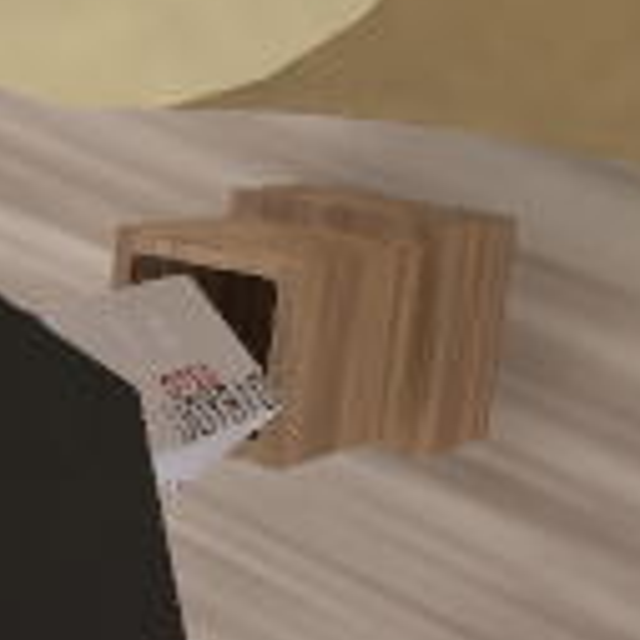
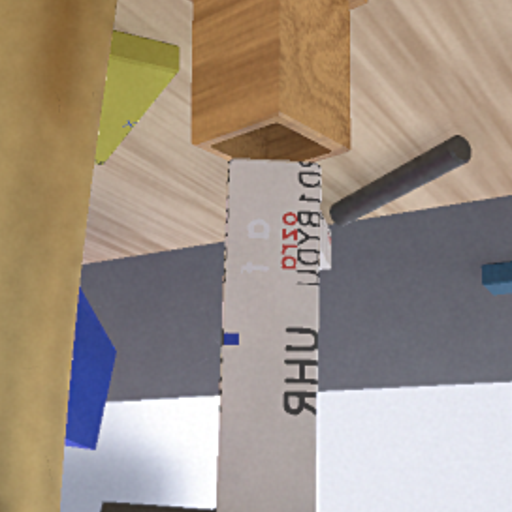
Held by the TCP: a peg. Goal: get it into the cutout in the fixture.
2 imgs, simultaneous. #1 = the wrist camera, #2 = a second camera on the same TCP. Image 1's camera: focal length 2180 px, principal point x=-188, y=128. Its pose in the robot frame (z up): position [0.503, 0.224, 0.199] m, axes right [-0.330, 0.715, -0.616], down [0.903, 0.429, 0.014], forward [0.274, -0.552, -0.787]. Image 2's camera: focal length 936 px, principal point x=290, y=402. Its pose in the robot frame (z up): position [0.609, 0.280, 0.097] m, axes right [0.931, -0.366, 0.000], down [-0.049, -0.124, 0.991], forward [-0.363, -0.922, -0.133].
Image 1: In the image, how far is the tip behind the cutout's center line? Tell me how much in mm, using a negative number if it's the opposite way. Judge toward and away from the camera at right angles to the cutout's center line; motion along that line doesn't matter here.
-1

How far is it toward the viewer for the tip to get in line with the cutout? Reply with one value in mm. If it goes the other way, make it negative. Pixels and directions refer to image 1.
-1

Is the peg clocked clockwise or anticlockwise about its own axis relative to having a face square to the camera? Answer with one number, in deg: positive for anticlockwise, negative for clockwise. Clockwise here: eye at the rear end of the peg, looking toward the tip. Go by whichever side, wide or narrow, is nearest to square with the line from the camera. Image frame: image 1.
18.7

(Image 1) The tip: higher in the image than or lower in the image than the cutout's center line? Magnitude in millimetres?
Lower, 3 mm

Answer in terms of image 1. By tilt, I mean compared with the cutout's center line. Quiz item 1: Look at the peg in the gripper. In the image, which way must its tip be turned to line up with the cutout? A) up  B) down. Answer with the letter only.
B

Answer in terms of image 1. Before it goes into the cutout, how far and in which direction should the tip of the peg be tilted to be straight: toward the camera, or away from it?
2.9° toward the camera

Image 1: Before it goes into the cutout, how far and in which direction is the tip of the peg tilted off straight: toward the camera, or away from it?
2.9° away from the camera

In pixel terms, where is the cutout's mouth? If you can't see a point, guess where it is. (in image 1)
x=193, y=345

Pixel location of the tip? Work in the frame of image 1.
x=179, y=383

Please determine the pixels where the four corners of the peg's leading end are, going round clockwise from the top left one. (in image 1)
x=85, y=366, x=186, y=279, x=280, y=400, x=173, y=486

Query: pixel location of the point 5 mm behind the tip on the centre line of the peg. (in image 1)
x=152, y=392

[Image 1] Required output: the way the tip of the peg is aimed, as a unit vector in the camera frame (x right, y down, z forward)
[0.57, -0.05, 0.82]

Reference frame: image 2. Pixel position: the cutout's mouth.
x=271, y=148

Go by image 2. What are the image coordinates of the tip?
x=272, y=178

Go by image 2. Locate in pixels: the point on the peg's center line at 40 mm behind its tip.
x=265, y=449

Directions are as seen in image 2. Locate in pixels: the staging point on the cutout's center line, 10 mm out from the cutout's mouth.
x=271, y=213

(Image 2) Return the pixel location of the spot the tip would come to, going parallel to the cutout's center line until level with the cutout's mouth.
x=272, y=140

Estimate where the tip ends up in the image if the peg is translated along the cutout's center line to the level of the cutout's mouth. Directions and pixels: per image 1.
x=214, y=375
